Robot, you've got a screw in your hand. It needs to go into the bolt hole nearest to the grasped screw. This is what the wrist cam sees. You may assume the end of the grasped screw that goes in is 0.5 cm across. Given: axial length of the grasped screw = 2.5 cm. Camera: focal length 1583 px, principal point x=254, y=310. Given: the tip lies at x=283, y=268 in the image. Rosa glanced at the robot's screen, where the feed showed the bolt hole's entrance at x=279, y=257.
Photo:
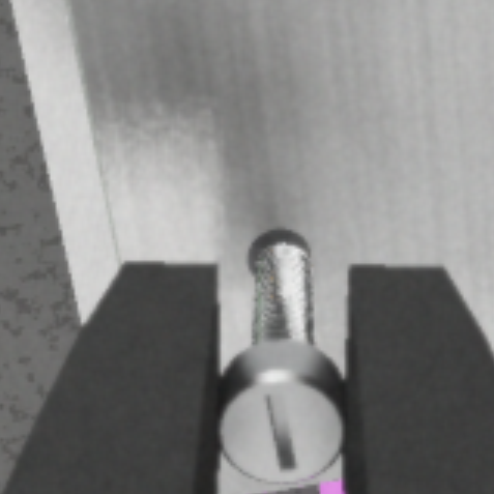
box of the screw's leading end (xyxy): [255, 243, 312, 293]
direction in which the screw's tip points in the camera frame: [0.02, -0.48, 0.88]
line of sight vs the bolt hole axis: 28°
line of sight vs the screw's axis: 27°
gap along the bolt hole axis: 4.3 mm
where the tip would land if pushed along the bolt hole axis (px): x=277, y=246
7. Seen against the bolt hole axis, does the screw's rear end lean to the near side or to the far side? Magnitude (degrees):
near side, 2°
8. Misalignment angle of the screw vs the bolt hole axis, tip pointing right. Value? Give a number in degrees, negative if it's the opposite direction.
7
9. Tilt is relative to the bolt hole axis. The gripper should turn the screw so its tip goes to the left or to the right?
So the tip goes to the left.
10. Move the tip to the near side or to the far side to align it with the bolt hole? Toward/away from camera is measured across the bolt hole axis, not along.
far side
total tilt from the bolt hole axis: 8°
